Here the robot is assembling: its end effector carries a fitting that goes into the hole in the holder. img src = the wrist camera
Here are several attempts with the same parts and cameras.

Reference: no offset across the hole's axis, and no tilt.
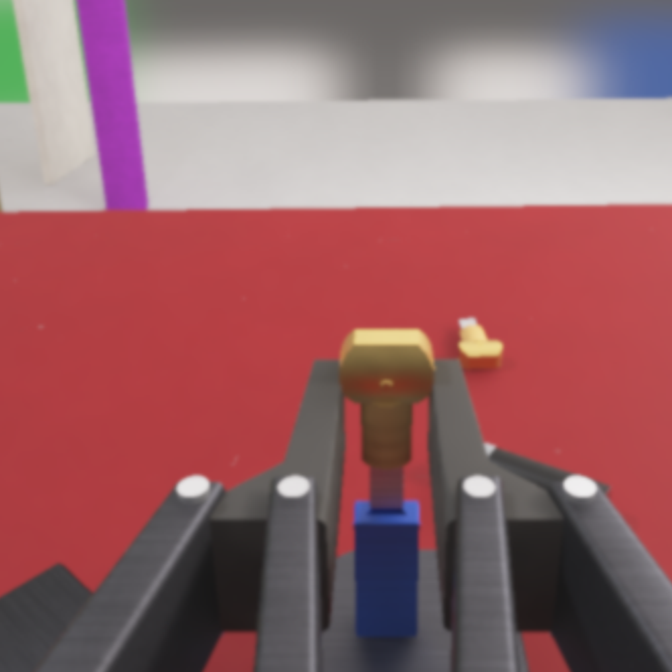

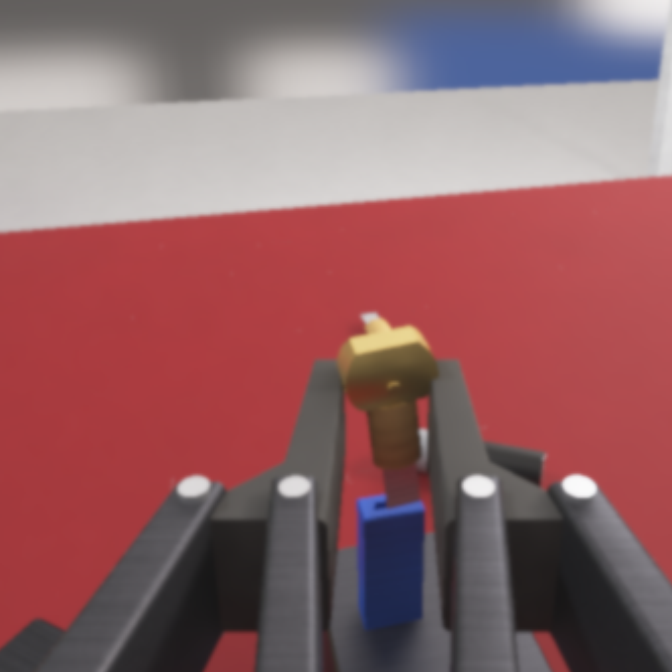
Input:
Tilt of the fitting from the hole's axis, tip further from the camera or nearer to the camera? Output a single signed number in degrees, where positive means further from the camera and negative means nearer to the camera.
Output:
1.9

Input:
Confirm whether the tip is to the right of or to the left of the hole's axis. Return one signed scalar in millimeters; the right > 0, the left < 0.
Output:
2.7

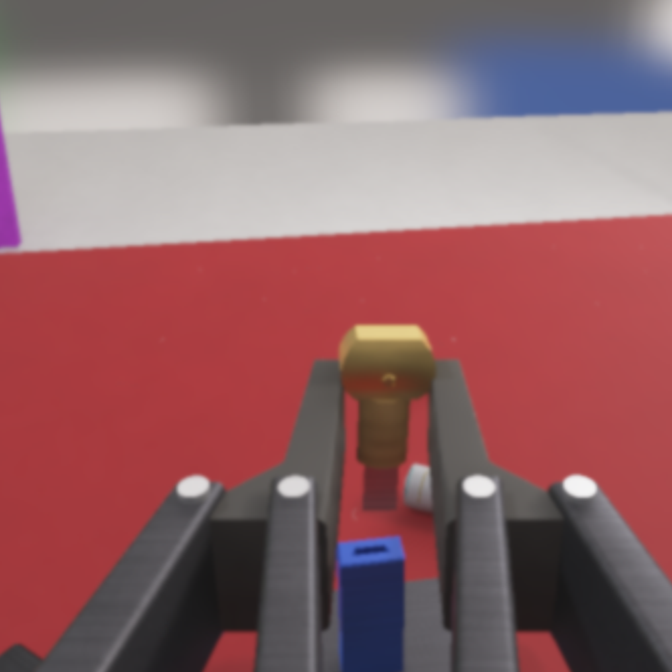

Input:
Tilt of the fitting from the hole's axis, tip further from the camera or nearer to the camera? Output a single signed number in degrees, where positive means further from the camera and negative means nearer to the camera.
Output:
-2.5

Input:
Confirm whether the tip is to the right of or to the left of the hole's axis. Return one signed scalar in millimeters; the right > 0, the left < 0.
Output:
1.9

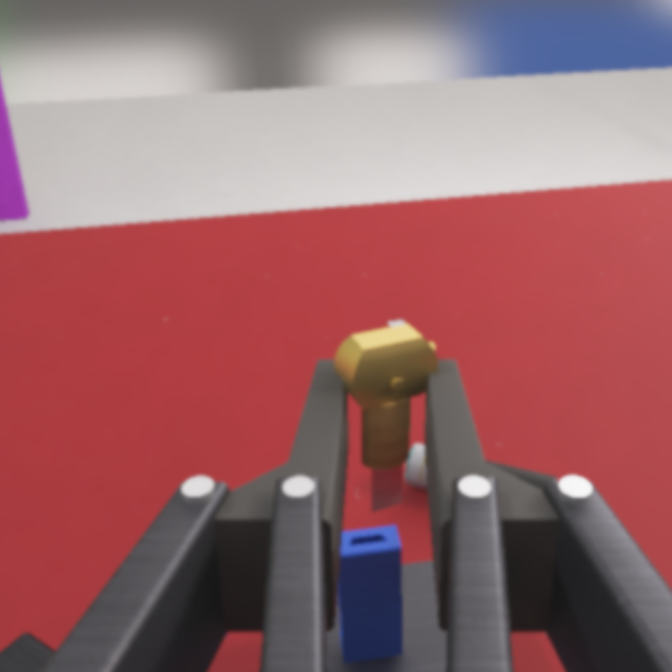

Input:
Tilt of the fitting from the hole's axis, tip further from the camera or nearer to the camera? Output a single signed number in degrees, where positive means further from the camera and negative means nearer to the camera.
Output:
-1.8

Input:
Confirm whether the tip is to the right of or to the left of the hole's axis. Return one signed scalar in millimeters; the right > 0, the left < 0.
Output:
4.2

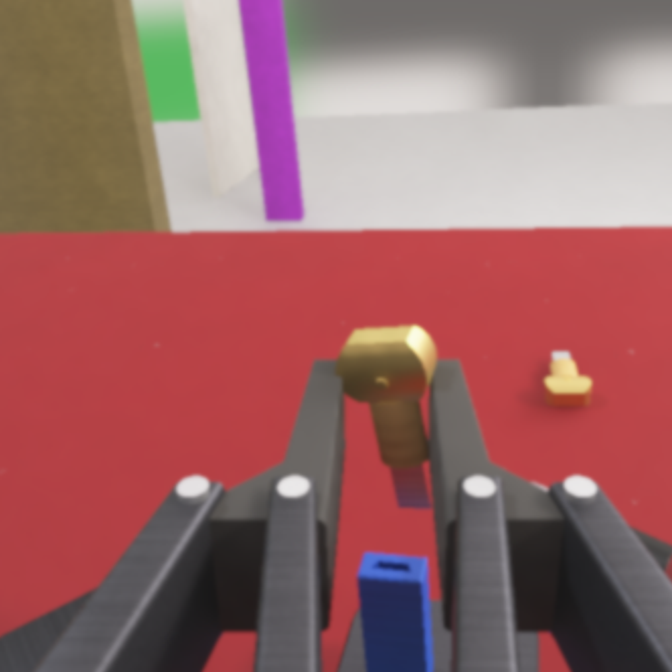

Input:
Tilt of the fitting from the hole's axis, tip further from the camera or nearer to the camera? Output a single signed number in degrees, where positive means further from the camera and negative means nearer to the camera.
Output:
-1.9

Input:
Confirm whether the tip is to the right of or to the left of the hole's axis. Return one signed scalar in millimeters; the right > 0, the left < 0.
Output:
5.9

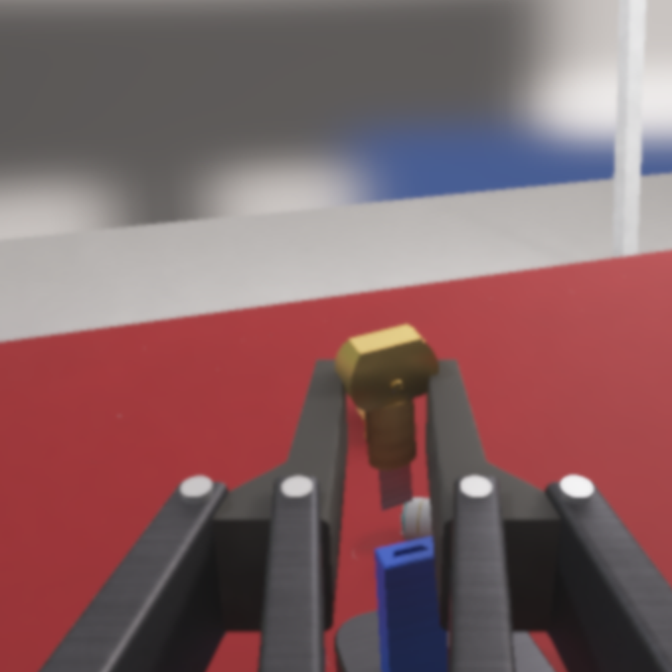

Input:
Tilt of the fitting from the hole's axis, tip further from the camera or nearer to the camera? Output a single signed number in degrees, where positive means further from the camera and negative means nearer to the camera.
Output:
9.5

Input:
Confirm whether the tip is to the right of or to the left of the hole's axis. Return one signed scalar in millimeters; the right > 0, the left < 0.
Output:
-2.4

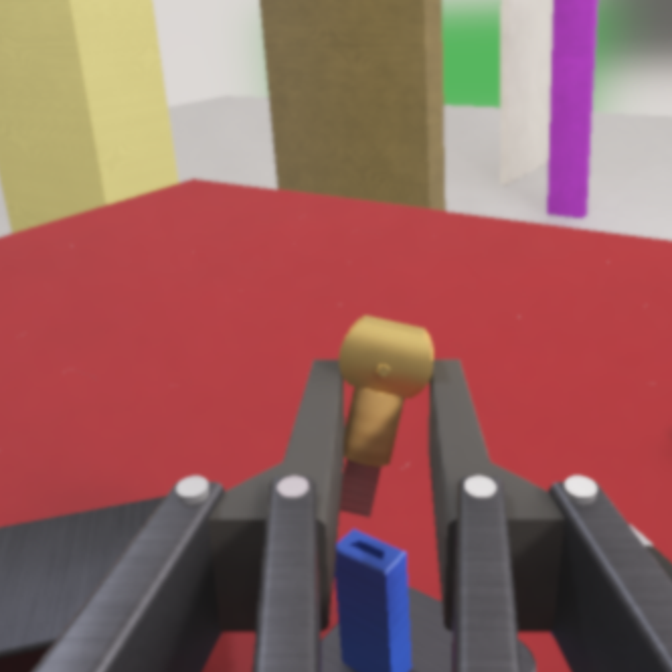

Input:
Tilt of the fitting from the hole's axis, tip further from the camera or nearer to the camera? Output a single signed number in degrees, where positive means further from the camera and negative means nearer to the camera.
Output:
-10.8

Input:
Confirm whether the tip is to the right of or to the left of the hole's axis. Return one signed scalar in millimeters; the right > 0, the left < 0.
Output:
-2.7

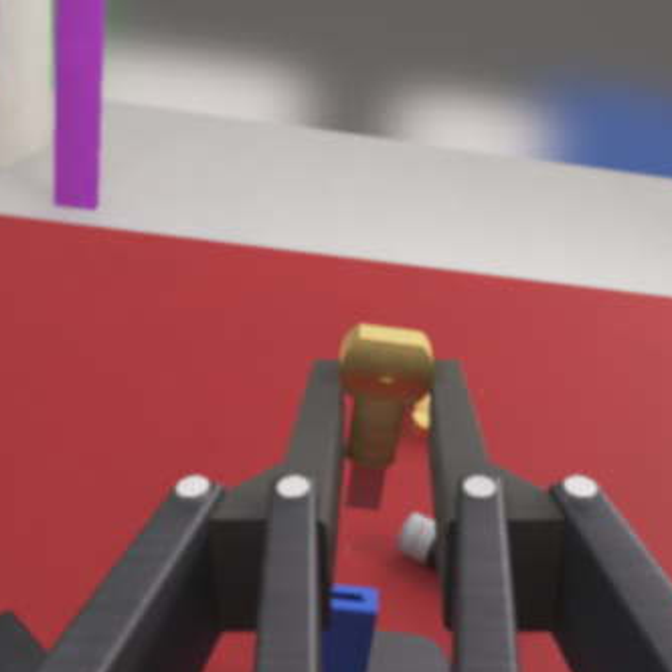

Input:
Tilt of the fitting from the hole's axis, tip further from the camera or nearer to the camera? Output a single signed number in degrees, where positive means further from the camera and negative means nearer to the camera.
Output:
0.0

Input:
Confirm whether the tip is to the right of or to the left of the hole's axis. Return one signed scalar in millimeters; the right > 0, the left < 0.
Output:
0.0
